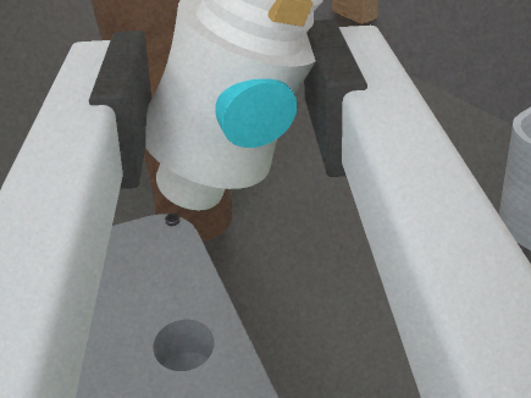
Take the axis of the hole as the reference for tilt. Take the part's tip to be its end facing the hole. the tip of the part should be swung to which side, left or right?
right

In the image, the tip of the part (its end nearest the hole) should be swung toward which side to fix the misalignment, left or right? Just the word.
right

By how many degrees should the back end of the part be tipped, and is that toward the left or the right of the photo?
21.3°, toward the left.

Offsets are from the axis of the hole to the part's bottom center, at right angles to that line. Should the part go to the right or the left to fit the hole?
It should go to the left.

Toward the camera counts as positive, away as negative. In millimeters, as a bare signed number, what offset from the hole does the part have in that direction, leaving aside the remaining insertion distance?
3

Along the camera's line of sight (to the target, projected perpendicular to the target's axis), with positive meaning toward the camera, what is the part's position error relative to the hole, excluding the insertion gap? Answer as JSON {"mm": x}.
{"mm": 3}
